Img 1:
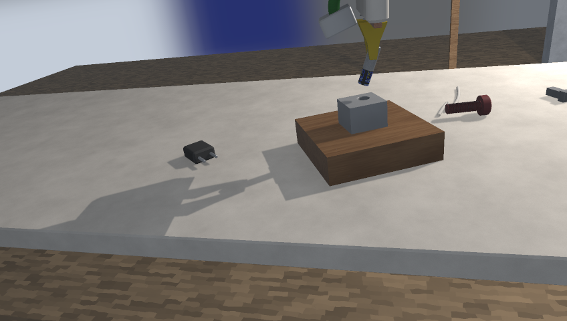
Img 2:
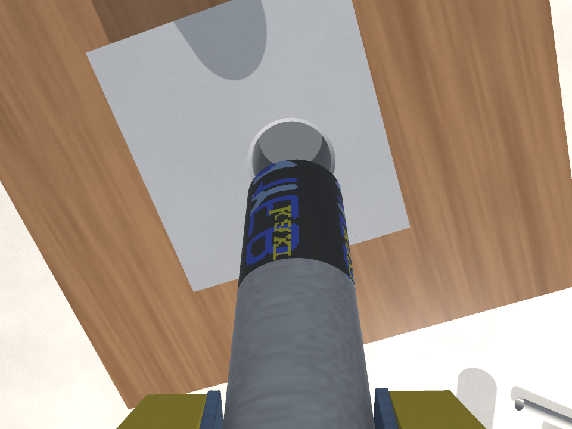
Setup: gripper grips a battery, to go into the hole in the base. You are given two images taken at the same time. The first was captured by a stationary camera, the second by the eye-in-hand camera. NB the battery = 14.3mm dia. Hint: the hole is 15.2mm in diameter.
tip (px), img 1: (363, 84)
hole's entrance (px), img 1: (363, 98)
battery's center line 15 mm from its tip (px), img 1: (366, 72)
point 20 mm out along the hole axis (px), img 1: (362, 83)
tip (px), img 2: (294, 197)
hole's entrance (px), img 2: (291, 162)
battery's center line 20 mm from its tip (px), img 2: (296, 300)
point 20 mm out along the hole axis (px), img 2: (292, 194)
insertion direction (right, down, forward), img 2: [-0.01, -0.34, 0.94]
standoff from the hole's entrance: 19 mm
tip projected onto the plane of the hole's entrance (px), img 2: (293, 166)
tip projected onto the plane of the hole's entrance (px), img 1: (363, 98)
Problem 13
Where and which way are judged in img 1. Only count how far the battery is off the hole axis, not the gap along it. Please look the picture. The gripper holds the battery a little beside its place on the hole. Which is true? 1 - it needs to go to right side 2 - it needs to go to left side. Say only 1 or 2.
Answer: 2
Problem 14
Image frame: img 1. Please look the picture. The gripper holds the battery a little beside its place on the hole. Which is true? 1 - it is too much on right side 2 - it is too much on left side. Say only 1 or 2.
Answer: 1
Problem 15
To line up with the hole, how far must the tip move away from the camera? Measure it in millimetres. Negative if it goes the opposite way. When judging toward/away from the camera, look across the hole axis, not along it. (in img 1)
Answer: 0
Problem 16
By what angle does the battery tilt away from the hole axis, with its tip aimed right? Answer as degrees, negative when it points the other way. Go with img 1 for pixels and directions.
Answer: -20.1
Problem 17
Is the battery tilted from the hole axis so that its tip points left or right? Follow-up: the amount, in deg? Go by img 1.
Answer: 20.1° left
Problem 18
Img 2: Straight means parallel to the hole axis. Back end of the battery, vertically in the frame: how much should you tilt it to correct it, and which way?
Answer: 20.1°, up
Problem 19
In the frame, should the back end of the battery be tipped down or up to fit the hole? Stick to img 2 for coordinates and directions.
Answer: up
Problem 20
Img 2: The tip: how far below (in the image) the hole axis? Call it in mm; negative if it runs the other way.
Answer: 1
